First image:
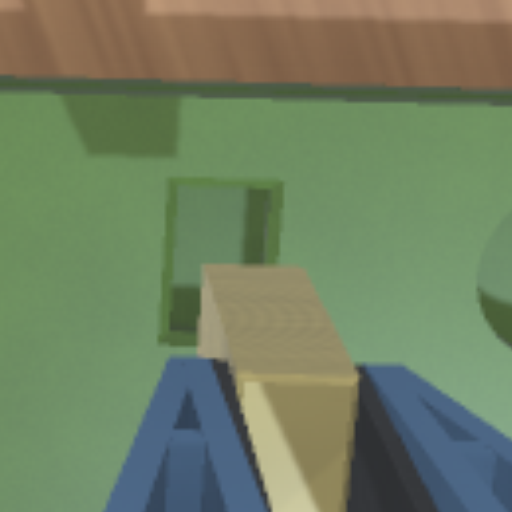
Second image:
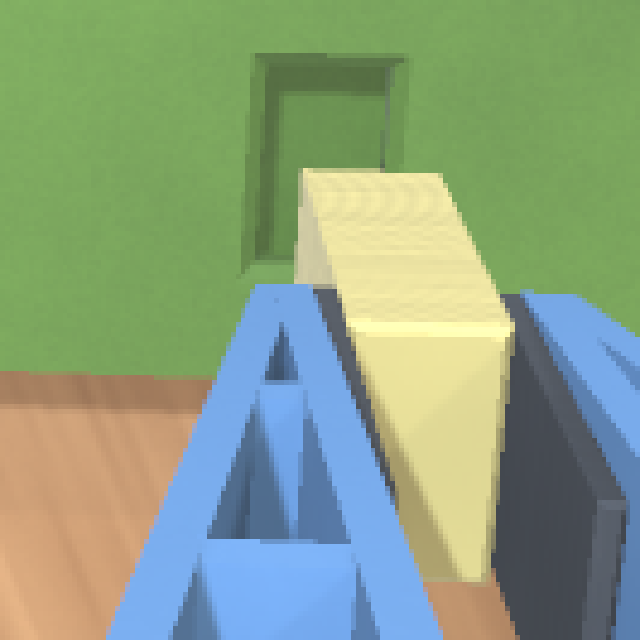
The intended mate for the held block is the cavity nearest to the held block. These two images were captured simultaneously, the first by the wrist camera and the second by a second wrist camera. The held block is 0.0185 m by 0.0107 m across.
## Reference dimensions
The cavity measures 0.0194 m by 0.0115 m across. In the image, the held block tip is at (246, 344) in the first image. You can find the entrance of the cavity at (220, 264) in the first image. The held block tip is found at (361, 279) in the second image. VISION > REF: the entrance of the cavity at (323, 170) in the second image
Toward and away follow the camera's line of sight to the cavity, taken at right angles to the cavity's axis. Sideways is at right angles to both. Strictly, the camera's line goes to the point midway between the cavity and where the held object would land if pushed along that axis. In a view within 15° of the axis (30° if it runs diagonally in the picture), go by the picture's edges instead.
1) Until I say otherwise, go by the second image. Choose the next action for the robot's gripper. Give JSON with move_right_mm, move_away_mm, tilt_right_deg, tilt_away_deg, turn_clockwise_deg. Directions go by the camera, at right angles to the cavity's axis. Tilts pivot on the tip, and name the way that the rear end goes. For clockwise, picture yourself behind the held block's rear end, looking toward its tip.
{"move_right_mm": -0.1, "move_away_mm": 0.1, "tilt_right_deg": 0, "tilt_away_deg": 0, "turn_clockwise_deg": 0}
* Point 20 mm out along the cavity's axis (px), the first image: (236, 312)
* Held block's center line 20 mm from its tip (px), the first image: (269, 410)
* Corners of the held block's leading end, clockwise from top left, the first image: (208, 267), (297, 270), (284, 420), (198, 416)
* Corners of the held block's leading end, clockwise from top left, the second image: (308, 174), (429, 178), (412, 381), (294, 377)
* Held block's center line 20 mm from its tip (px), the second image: (391, 370)
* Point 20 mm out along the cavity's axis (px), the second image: (346, 237)
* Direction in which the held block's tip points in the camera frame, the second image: [0.07, -0.31, 0.95]
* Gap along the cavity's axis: 31.1 mm
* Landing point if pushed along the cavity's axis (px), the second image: (324, 169)
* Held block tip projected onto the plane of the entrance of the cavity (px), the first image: (219, 265)
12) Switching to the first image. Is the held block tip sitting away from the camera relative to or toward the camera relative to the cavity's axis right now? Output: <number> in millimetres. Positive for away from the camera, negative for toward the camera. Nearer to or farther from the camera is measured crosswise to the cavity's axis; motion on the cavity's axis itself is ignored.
0.1
